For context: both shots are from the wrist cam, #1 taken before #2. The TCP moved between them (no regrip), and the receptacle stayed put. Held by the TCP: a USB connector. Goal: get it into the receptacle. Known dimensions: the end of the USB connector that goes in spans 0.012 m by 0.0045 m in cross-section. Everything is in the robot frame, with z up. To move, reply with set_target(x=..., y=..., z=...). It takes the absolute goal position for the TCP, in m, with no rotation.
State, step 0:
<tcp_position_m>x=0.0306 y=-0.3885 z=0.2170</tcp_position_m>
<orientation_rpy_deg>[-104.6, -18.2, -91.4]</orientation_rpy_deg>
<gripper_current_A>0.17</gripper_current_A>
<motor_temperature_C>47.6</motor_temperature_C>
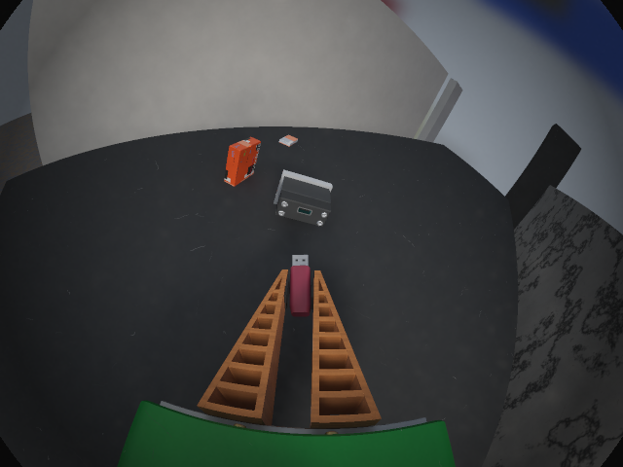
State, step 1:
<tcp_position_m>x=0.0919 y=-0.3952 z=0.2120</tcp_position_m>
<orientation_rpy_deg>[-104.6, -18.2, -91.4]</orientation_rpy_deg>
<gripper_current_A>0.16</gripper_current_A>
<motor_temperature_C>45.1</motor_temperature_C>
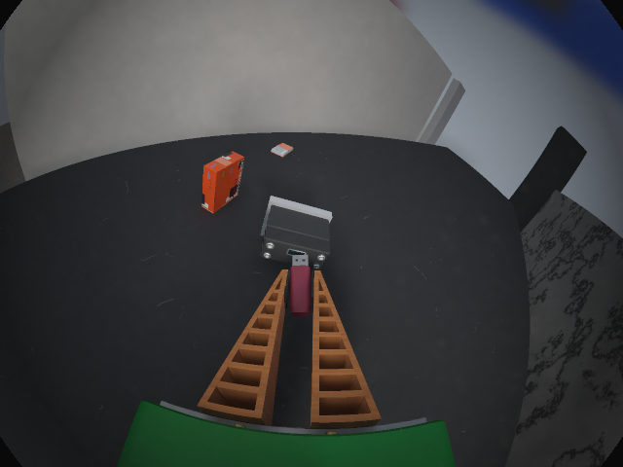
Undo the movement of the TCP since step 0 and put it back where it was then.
set_target(x=0.0306, y=-0.3885, z=0.2170)
